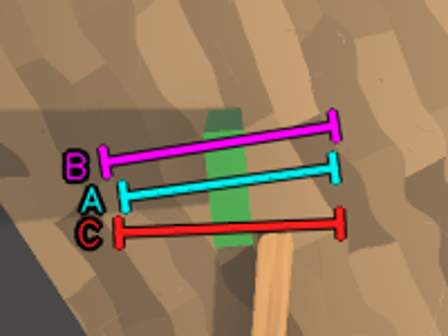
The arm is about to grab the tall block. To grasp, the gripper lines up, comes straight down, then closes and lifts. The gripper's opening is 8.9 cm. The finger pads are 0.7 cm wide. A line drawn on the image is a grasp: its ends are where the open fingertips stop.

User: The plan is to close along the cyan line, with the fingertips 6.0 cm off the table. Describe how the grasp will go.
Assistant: It's held firmly, and lifts cleanly.
